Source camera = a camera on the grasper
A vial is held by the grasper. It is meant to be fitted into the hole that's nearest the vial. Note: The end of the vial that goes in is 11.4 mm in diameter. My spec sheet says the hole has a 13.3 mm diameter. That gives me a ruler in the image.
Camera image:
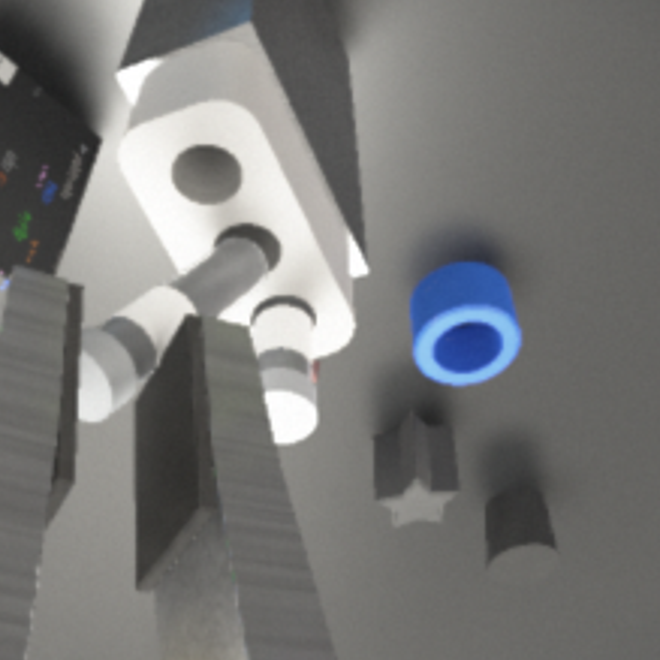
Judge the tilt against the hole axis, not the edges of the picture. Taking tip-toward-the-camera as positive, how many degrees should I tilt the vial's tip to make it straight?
8 degrees
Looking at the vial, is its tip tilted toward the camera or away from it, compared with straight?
away
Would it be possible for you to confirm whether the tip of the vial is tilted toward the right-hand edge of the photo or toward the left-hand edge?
It is tilted toward the right-hand edge.
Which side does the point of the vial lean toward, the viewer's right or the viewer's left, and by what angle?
The viewer's right, 29°
